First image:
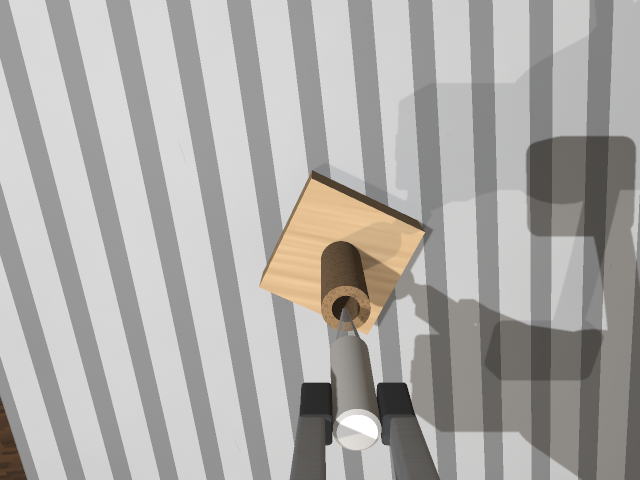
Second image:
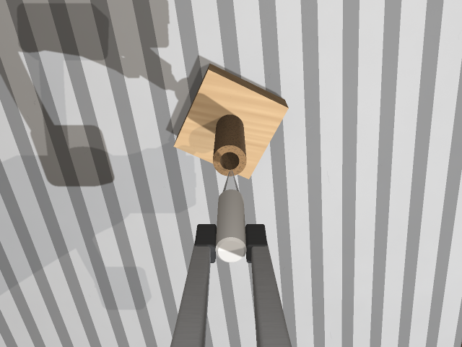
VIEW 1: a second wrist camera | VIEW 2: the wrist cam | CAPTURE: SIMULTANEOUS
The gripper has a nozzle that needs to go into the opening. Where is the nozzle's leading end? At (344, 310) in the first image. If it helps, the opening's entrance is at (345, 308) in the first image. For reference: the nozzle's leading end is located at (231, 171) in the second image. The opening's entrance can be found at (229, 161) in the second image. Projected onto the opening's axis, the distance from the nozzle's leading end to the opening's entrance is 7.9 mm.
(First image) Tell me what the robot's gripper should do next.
Shift the nozzle 3 mm away from the viewer. Then push it straight in.

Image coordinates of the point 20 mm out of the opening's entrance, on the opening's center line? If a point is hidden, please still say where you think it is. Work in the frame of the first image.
(348, 332)

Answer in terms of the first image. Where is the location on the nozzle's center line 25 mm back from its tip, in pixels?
(348, 341)

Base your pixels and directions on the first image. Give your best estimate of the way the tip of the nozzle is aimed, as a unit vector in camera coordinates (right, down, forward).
[0.00, -0.30, 0.95]

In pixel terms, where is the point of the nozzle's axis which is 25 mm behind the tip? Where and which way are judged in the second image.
(231, 193)

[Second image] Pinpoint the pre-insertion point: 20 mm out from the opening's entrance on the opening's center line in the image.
(229, 176)

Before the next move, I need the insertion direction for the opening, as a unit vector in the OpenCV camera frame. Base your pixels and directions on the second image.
[0.00, -0.43, 0.90]

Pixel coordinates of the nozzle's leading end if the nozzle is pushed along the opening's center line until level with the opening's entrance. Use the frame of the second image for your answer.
(231, 165)

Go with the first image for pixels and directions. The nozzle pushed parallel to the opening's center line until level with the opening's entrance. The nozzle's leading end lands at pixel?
(344, 301)

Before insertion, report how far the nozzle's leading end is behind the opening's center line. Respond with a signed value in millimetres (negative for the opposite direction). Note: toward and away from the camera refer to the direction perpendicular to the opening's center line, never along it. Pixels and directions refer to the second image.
3
